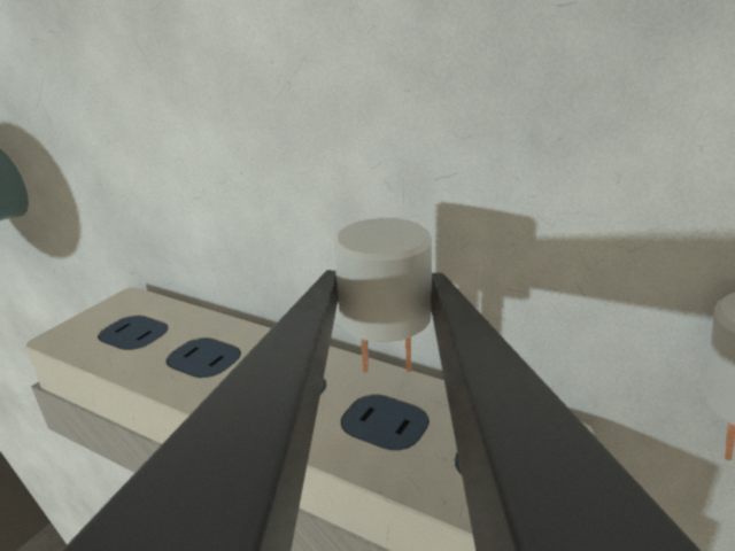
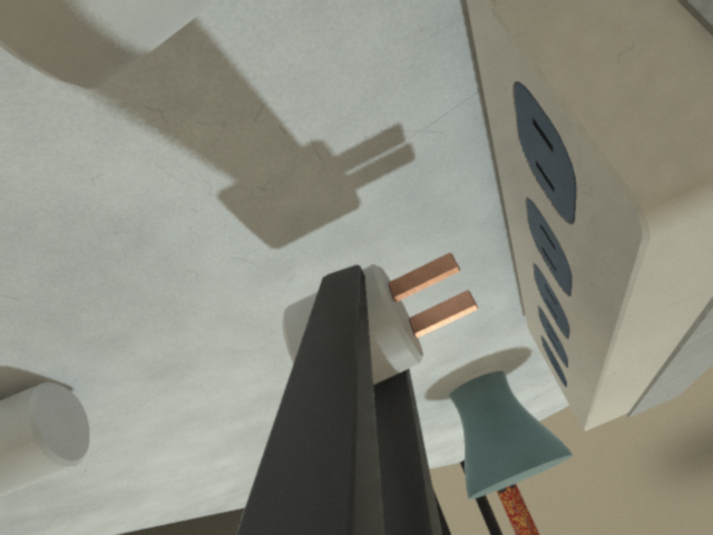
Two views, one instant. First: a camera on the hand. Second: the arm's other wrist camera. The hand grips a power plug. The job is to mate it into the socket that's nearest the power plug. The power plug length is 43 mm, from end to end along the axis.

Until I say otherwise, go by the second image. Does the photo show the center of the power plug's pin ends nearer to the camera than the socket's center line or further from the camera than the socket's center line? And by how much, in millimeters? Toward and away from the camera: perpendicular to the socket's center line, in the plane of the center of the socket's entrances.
Nearer, 0.4 mm

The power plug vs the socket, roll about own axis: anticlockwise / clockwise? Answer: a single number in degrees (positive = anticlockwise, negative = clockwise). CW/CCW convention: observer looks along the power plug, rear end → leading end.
28

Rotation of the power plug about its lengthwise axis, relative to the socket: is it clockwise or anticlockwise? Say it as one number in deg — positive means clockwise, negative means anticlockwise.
-28

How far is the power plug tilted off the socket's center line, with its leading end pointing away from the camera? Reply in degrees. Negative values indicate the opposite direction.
0

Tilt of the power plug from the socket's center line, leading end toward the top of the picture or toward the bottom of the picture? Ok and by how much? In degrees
0 deg

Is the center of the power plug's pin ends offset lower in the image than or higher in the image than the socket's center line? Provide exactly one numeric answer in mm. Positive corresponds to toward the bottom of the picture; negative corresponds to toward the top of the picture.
-1.6

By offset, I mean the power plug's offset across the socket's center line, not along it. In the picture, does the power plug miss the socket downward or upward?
It misses upward in the picture.
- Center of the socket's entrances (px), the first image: [384, 420]
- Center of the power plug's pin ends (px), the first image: [387, 366]
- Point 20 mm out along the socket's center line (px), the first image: [382, 369]
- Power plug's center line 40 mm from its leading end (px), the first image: [382, 244]
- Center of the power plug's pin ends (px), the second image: [465, 280]
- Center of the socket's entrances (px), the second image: [548, 248]
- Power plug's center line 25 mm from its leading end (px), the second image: [371, 325]
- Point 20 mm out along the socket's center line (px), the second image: [469, 285]
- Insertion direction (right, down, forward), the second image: [0.89, -0.44, -0.13]
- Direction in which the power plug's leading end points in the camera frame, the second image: [0.89, -0.44, -0.13]
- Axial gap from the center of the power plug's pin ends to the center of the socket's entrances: 20.4 mm
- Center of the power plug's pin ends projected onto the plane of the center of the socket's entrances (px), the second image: [545, 242]
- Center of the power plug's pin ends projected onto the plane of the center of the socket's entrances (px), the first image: [389, 418]
